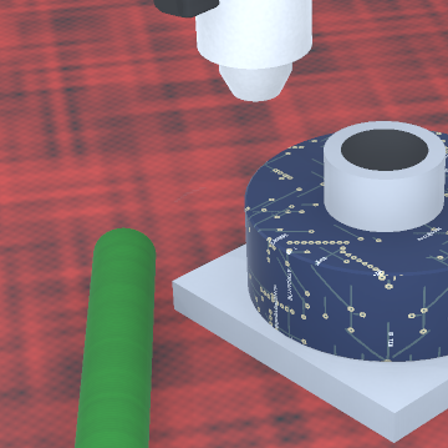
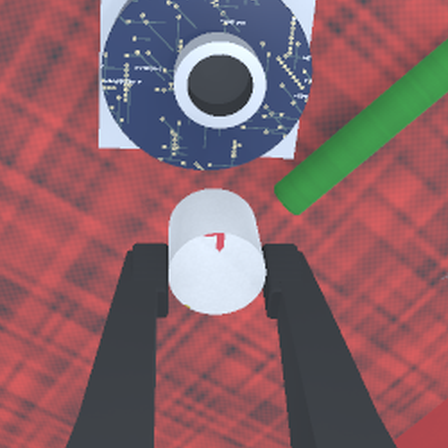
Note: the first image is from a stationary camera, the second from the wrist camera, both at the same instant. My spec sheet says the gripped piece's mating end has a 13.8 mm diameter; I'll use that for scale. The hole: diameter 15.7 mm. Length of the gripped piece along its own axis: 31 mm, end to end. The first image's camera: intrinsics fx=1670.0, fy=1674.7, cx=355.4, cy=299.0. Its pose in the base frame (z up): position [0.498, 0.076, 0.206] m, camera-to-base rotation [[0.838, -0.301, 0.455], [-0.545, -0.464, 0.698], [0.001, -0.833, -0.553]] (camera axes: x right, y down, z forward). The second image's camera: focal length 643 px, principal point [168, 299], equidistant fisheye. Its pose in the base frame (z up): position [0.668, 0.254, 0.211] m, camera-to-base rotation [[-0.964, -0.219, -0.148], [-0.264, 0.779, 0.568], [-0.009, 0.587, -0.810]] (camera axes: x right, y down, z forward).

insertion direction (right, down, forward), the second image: [0.01, -0.59, 0.81]
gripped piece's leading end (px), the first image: [256, 90]
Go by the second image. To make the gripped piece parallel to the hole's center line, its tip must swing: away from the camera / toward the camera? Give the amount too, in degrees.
0°
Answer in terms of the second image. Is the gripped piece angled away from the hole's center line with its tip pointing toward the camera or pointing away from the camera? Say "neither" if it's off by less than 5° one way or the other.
neither
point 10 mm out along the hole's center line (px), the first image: [385, 99]
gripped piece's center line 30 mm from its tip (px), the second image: [217, 273]
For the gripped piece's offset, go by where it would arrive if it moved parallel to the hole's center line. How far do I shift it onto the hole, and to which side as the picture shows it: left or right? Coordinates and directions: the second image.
7 mm to the right
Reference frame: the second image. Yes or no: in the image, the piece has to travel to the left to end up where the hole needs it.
No
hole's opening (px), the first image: [384, 149]
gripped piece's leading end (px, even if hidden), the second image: [210, 209]
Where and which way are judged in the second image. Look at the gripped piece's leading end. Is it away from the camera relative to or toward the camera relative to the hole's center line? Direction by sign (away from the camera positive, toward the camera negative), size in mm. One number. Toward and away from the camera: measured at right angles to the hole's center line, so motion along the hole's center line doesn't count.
33
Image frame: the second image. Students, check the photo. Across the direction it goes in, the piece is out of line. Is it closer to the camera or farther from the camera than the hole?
Farther
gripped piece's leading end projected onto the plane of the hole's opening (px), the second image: [210, 209]
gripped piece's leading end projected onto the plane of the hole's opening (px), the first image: [256, 91]
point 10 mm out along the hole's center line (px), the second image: [223, 98]
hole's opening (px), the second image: [220, 85]
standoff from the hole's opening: 0 mm
